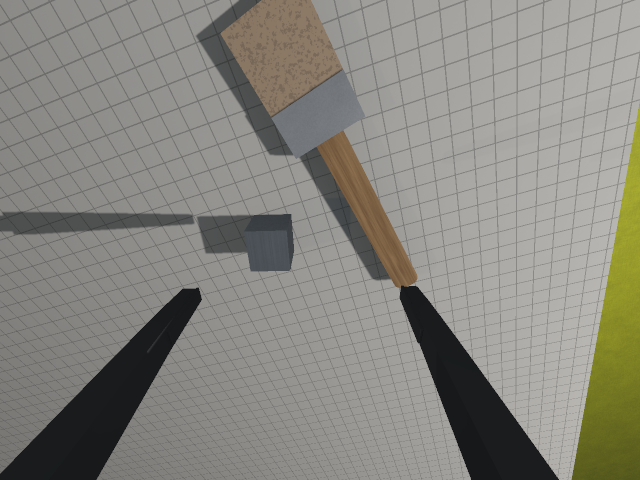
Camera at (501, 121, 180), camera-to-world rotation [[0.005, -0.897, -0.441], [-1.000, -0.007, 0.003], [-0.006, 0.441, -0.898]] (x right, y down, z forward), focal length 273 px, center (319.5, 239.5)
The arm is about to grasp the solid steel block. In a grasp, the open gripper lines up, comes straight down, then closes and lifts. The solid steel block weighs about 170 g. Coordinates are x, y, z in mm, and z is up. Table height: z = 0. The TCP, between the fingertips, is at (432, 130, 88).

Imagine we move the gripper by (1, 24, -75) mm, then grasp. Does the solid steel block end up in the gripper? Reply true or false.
true

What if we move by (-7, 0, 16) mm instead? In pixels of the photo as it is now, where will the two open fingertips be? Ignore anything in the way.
(187, 335) and (408, 333)

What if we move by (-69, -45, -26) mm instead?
(311, 359) and (447, 358)
